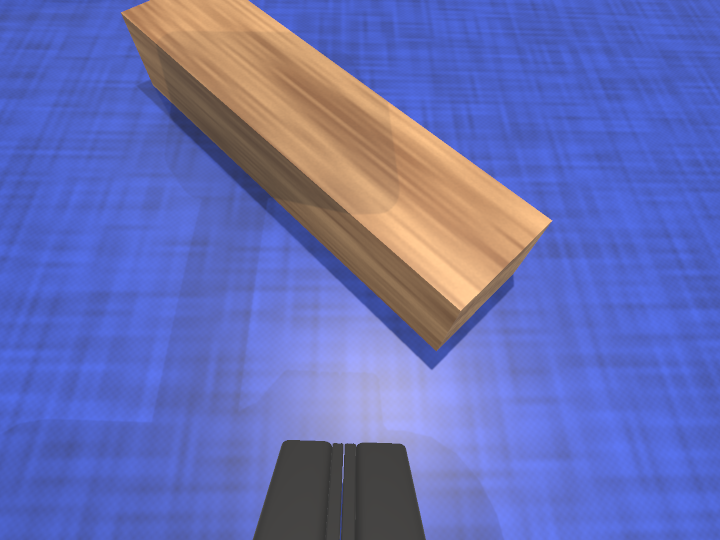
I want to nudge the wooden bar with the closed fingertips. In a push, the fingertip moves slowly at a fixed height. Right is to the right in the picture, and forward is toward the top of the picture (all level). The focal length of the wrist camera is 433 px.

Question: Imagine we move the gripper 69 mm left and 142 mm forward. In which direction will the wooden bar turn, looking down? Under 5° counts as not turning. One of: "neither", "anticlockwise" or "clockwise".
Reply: clockwise

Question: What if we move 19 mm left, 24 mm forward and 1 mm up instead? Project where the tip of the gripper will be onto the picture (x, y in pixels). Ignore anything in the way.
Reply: (259, 344)

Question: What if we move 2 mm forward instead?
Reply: (343, 455)

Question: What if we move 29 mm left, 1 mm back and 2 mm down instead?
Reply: (198, 472)

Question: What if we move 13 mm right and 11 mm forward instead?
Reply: (405, 407)
